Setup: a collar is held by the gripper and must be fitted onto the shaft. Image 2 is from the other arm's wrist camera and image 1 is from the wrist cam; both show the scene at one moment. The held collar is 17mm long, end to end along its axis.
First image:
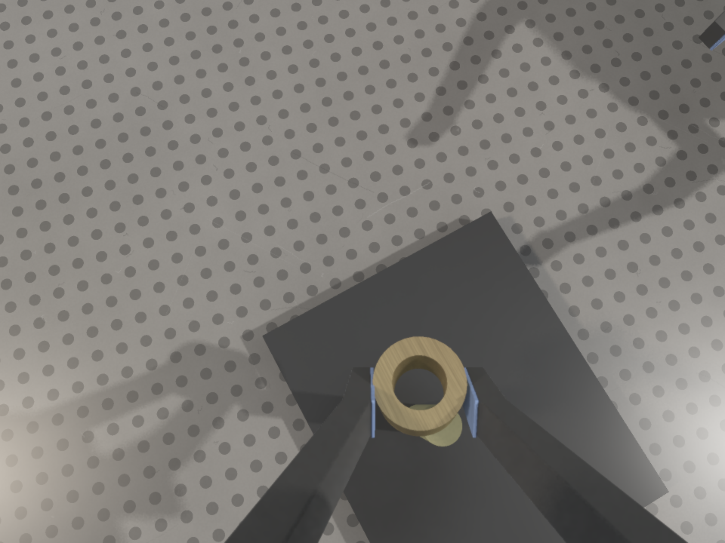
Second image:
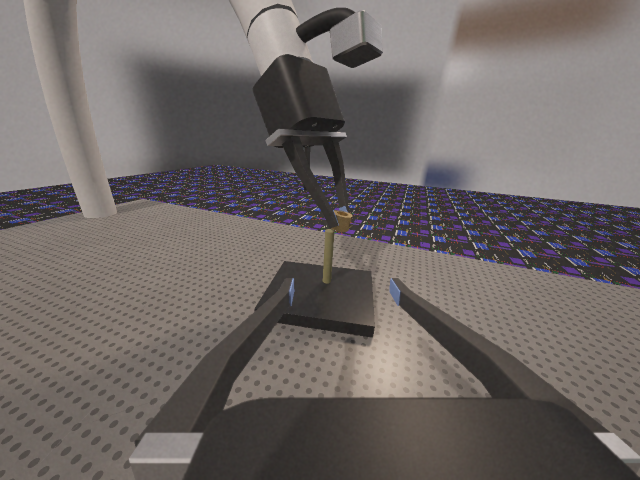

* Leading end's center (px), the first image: [418, 393]
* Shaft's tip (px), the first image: [442, 425]
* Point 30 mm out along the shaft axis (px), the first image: [460, 430]
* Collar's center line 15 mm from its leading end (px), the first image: [419, 383]
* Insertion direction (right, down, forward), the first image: [0.00, 0.22, 0.98]
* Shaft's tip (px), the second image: [329, 230]
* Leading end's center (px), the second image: [339, 228]
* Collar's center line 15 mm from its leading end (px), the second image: [342, 215]
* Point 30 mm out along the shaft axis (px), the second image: [331, 204]
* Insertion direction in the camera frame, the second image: [-0.04, 0.91, 0.41]
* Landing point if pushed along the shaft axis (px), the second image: [338, 231]
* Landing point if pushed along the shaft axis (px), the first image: [417, 393]

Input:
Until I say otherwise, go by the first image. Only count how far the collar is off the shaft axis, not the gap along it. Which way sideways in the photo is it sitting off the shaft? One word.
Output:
left

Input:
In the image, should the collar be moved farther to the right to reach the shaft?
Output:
Yes

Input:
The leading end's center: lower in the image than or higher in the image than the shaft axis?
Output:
Higher

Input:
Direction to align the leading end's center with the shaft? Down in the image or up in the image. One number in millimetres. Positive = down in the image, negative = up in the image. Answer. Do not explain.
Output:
8

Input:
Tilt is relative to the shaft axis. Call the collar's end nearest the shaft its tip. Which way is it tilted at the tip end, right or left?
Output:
right

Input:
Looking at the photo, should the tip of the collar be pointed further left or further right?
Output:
It should be pointed further left.

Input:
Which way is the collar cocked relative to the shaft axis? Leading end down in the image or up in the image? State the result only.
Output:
Down
